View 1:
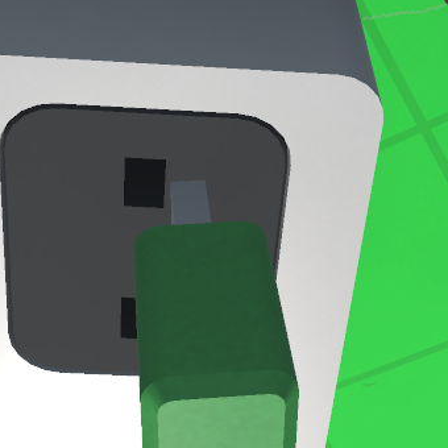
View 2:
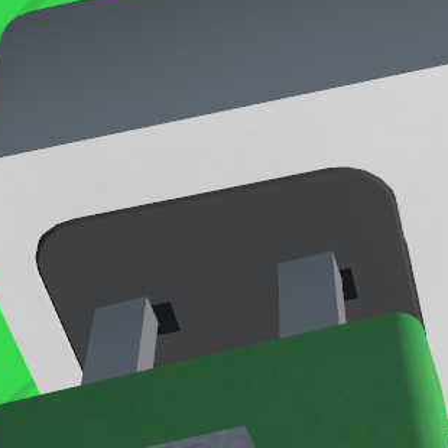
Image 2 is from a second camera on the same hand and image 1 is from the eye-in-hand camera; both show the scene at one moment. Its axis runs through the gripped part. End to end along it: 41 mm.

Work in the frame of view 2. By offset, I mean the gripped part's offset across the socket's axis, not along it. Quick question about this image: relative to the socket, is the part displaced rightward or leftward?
It's displaced leftward.
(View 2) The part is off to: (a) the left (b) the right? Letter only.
a
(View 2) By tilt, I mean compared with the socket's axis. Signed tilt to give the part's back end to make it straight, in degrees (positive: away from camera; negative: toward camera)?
+5°
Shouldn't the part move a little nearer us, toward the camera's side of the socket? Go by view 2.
No
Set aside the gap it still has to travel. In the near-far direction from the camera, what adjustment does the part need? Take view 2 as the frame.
Move it farther from the camera.
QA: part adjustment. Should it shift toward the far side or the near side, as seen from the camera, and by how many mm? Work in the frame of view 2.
Far side, 5.7 mm
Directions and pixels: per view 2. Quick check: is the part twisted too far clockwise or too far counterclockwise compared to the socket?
counterclockwise
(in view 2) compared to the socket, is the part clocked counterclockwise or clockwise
counterclockwise
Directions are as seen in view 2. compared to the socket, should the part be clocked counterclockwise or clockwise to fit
clockwise
